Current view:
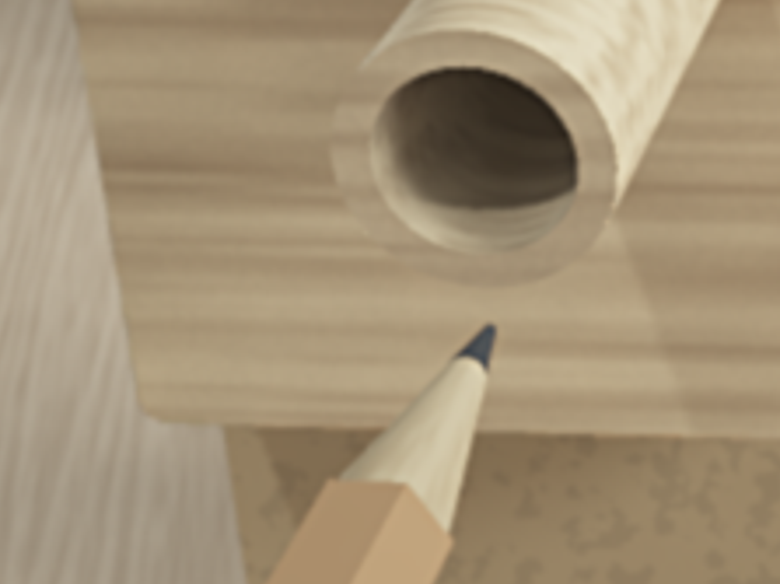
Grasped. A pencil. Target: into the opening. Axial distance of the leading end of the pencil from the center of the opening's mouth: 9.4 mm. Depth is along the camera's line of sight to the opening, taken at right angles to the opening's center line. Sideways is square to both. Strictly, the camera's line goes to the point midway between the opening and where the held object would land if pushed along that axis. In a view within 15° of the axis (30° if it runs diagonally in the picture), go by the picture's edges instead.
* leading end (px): (490, 329)
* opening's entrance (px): (474, 161)
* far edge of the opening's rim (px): (429, 239)
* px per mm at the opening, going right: 14.6
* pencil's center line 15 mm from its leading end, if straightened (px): (414, 467)
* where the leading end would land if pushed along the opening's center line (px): (531, 254)
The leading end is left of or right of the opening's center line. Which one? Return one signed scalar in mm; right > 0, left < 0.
6.7
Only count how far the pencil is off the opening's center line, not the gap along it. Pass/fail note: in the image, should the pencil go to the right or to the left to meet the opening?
To the left
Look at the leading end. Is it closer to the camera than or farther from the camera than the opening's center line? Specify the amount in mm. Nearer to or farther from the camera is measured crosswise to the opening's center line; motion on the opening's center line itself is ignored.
4.4 mm farther
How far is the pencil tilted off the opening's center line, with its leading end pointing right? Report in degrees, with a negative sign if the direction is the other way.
0
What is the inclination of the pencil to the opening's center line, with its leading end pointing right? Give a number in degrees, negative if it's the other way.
0
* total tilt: 0°
